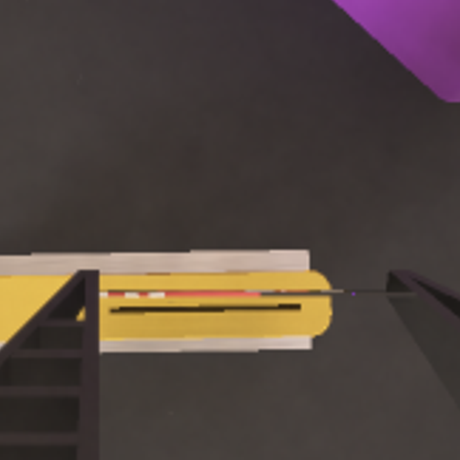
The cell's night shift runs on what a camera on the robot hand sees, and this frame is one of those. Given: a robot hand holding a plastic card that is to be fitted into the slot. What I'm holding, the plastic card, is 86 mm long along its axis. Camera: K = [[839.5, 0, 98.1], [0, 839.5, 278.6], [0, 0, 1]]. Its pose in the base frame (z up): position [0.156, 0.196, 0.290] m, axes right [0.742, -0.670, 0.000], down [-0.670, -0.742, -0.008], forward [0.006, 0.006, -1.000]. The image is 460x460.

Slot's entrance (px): (205, 308)
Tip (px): (212, 291)
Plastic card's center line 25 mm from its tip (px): (221, 291)
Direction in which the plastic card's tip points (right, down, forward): [0.05, 0.01, 1.00]
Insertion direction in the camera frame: [0.00, 0.01, 1.00]
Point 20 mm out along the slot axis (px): (214, 311)
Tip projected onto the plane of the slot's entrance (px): (207, 290)
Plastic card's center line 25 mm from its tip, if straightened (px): (225, 291)
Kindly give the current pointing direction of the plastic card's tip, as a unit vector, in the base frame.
[0.04, -0.03, -1.00]
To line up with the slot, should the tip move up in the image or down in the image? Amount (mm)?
5.1 mm down
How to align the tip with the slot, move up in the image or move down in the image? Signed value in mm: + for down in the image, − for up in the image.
5.1
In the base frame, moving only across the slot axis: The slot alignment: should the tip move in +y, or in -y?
-y
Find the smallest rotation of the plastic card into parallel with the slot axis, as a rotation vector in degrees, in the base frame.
[2, 2, 0]
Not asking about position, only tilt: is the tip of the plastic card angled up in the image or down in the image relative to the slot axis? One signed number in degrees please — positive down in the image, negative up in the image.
0
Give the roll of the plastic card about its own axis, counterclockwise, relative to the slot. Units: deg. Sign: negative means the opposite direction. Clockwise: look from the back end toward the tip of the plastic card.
-1
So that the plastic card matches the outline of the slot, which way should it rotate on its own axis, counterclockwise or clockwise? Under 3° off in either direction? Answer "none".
none
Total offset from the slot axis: 5.2 mm
